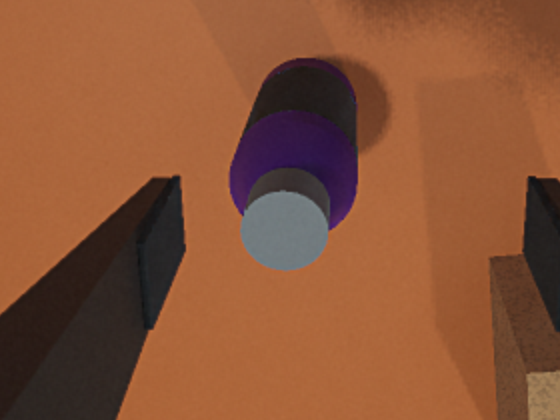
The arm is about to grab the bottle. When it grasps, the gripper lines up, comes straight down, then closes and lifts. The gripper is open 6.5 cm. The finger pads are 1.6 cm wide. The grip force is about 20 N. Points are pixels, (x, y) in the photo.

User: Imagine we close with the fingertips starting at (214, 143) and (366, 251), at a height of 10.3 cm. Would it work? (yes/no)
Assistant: yes
